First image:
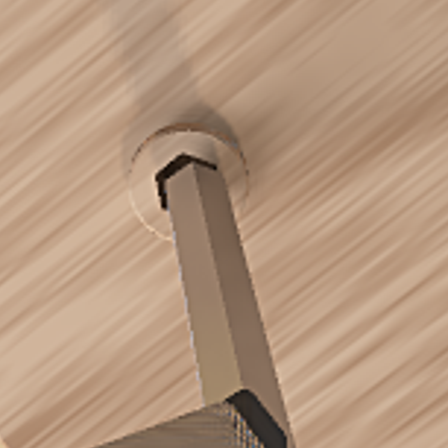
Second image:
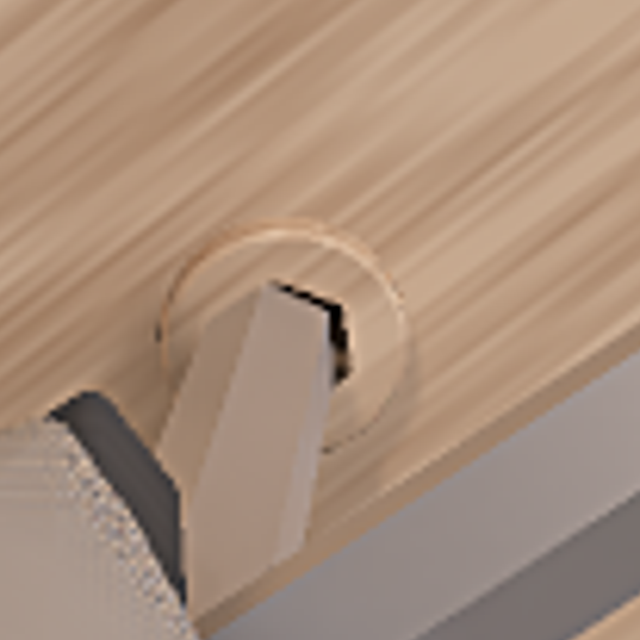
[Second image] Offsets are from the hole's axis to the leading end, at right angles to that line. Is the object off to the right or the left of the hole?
It's off to the left.

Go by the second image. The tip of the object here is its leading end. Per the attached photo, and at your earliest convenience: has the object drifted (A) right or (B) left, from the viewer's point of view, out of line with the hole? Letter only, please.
B

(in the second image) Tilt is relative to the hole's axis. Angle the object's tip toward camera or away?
toward

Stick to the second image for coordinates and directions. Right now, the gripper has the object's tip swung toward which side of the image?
Right

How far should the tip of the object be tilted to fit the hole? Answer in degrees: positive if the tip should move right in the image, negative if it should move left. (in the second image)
-5°
